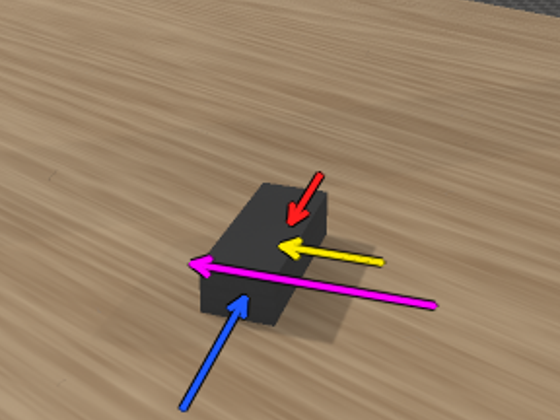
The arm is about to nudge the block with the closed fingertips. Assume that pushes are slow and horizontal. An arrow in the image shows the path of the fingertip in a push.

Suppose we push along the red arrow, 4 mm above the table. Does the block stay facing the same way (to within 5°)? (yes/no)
yes
